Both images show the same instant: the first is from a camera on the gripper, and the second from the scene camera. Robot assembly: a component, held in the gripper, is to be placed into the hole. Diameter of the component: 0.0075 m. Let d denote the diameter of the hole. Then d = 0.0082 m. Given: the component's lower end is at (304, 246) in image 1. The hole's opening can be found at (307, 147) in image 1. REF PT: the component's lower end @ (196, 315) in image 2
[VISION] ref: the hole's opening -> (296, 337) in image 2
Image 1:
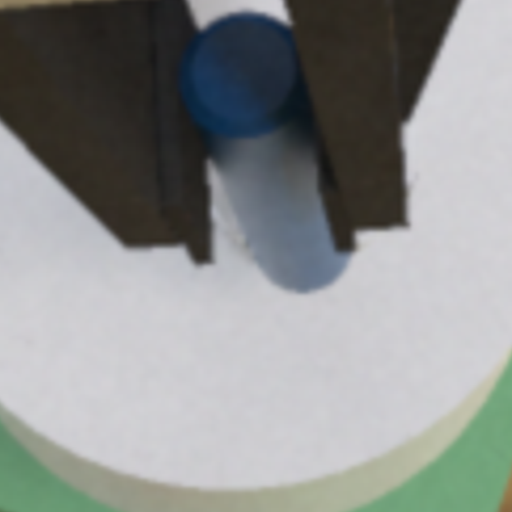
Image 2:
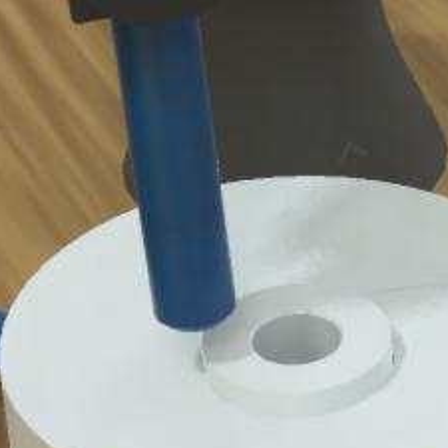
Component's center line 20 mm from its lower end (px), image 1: (283, 186)
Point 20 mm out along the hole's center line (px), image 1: (311, 68)
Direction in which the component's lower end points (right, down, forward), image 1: [0.16, 0.14, 0.98]
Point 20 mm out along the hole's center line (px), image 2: (282, 147)
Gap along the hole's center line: 4 mm
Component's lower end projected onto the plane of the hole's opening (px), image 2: (199, 352)
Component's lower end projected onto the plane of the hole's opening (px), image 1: (303, 258)
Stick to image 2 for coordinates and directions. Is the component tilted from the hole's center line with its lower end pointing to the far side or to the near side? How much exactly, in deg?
4.4° to the near side
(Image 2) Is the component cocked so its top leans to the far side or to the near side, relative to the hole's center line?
Far side
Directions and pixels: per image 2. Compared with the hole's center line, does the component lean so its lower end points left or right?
Right
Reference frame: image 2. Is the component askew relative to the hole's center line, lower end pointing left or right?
Right
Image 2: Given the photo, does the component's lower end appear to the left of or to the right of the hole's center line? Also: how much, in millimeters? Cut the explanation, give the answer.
9 mm left
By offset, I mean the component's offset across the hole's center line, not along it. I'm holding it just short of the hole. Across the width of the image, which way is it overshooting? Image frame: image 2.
To the left.
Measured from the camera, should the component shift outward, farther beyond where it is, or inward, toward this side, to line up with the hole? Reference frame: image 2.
Outward
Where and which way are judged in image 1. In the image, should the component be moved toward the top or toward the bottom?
Top
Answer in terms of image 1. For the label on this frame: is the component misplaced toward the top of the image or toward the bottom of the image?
Bottom
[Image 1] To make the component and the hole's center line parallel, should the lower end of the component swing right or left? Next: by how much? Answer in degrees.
4.8° left
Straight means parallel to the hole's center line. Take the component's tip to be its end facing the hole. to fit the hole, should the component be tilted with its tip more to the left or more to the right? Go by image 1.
left
